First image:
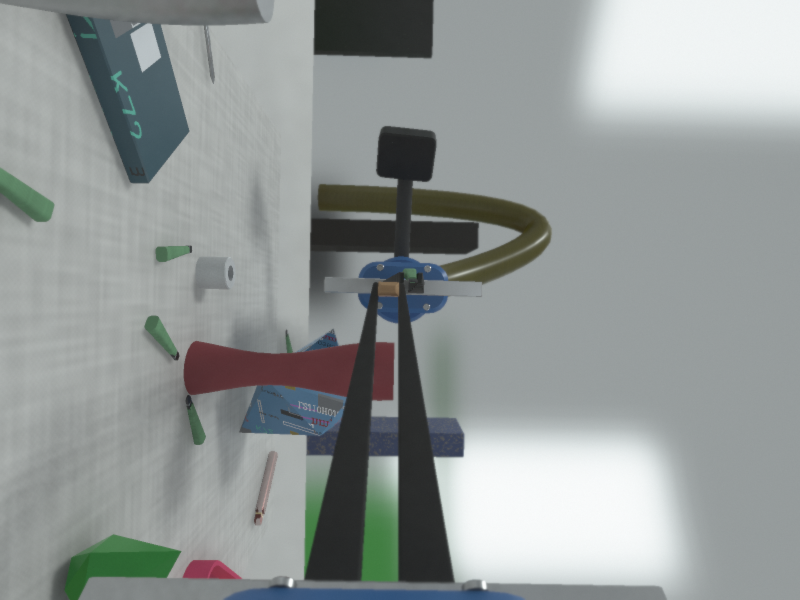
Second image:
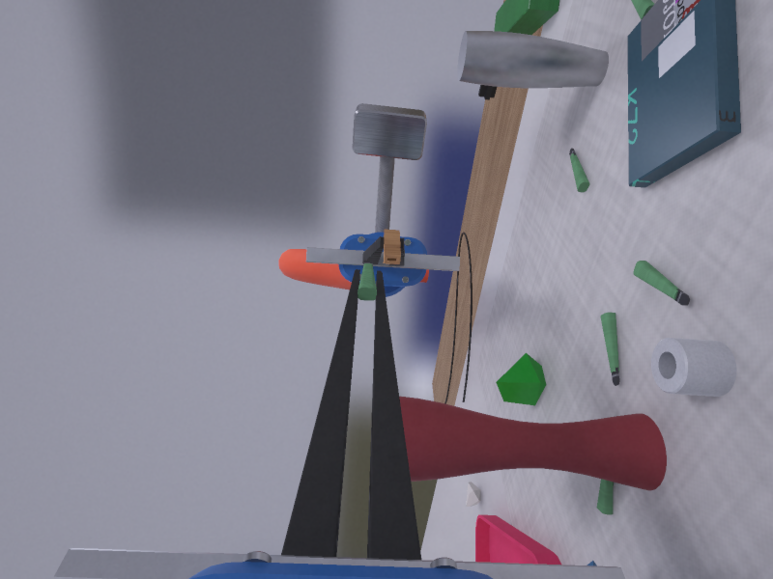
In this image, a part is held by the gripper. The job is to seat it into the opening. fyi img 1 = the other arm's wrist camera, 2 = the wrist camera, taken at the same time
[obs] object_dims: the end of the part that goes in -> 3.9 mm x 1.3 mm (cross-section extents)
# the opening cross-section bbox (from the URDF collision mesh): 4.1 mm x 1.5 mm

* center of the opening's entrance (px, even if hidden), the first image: (388, 290)
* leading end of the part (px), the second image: (368, 261)
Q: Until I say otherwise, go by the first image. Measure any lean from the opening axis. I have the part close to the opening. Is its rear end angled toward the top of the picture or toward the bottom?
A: Top
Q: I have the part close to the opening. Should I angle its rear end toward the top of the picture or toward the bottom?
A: Bottom
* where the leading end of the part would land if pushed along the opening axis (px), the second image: (369, 249)
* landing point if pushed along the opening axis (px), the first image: (414, 280)
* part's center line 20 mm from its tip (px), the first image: (410, 276)
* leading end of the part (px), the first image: (413, 281)
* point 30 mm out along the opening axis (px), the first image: (388, 292)
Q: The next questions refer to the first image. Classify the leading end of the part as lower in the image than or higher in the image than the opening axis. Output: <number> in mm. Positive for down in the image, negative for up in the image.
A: -4
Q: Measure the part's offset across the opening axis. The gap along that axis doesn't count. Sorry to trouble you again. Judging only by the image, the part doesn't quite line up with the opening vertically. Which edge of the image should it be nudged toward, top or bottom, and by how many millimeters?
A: Bottom, 4 mm
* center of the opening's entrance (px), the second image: (392, 259)
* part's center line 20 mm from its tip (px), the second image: (367, 279)
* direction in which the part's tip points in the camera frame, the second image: [-0.02, -0.43, 0.90]
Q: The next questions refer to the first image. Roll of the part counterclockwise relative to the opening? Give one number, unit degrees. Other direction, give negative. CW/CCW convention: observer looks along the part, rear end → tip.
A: -0.5
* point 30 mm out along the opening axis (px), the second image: (392, 298)
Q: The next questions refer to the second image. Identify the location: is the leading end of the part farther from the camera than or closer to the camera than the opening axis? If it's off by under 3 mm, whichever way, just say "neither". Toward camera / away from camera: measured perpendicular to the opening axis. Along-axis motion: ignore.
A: closer
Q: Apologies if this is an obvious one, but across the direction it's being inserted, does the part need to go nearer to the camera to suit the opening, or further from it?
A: further
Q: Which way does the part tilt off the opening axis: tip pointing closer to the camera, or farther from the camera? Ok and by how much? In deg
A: 9.7° farther
